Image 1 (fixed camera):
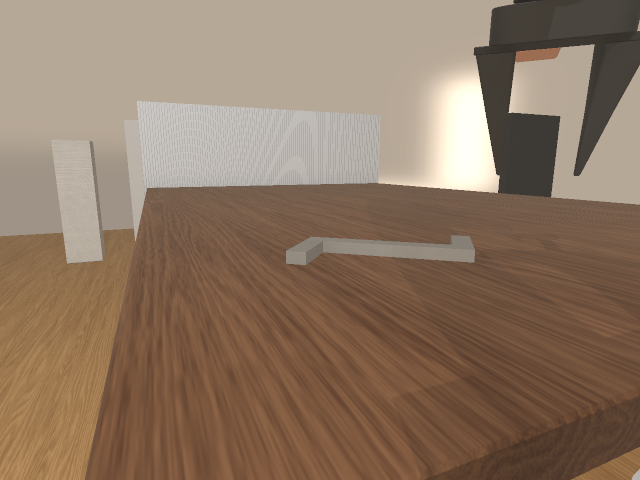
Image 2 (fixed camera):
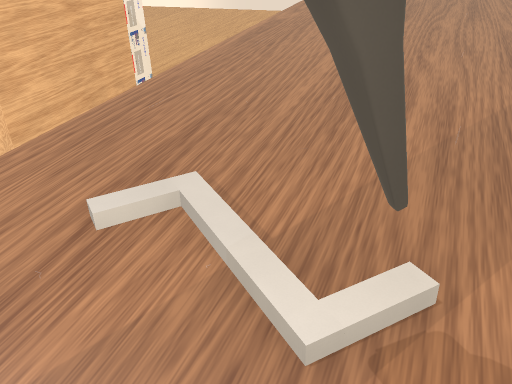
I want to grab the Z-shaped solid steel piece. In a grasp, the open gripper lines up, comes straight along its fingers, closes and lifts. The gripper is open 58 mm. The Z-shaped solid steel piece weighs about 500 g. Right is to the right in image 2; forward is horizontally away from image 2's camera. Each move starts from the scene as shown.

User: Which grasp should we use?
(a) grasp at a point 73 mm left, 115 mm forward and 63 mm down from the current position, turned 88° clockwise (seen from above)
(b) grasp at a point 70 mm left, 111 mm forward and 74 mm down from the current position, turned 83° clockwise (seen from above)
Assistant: (b)

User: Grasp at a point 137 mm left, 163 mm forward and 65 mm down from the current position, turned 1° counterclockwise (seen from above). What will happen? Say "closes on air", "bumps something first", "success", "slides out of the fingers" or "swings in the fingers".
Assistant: closes on air

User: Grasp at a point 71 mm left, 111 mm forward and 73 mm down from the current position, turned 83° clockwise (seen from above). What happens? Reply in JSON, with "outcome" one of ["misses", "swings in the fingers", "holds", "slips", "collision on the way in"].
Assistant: {"outcome": "holds"}

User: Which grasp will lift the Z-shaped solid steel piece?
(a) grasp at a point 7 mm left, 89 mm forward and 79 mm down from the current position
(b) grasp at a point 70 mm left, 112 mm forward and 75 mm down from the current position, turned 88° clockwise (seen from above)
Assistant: (b)

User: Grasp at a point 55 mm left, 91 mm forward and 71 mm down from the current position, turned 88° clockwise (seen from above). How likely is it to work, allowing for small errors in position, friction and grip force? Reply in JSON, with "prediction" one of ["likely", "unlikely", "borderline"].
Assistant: {"prediction": "borderline"}
